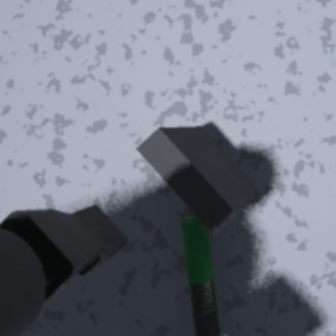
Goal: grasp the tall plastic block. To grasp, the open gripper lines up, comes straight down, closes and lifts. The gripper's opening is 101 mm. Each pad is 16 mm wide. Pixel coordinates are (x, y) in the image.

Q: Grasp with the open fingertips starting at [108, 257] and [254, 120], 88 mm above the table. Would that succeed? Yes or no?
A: No
